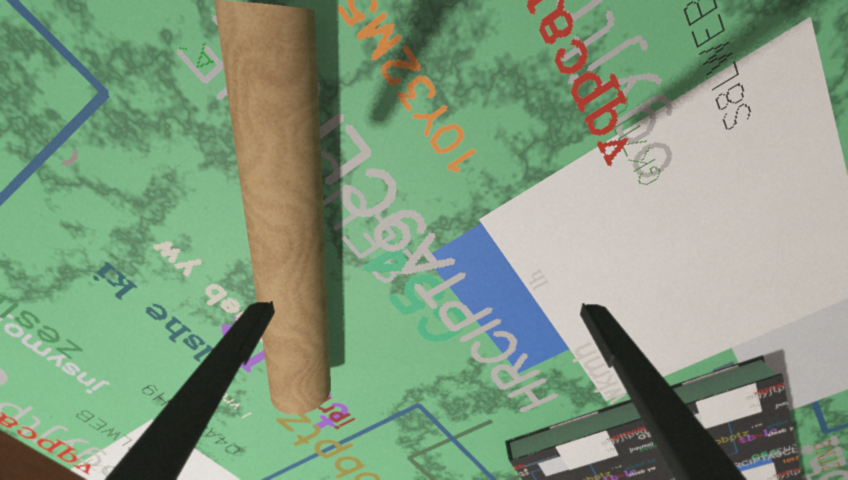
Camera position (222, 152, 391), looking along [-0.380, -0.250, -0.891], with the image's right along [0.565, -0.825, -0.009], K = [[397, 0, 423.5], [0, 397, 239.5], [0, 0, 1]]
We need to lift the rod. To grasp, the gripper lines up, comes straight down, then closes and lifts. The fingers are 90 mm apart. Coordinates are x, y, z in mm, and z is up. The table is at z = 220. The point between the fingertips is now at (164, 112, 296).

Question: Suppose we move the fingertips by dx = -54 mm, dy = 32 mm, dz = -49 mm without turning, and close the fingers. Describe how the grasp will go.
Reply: It slips out of the fingers as they lift.
